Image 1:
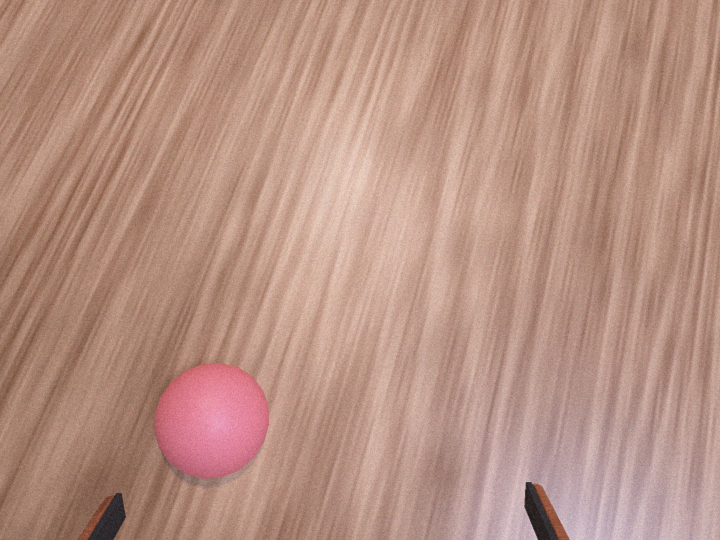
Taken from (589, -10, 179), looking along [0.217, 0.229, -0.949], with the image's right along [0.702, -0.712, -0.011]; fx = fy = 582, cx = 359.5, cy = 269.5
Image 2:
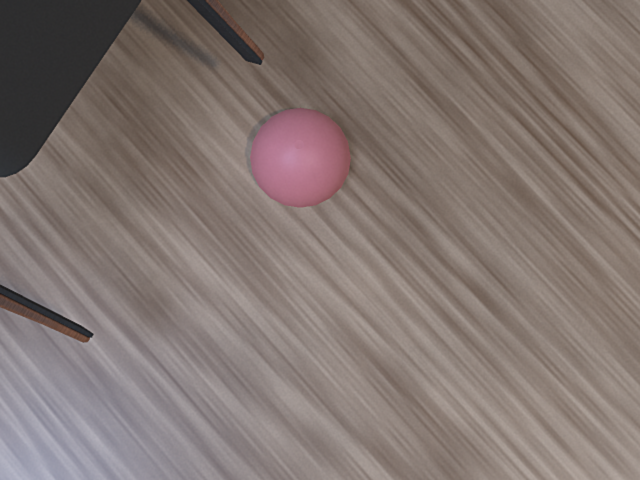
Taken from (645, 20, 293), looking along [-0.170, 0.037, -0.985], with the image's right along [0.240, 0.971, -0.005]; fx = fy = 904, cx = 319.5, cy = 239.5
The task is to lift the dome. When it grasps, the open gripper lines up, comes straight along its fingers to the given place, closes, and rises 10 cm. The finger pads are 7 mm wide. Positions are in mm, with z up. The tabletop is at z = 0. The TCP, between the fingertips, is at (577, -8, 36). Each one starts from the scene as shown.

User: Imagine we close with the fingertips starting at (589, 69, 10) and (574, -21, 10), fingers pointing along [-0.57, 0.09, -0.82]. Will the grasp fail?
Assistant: Yes

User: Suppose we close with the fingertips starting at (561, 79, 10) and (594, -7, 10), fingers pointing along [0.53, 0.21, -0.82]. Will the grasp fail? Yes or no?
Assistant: Yes

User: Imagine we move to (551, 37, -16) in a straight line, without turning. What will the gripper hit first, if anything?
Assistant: The table
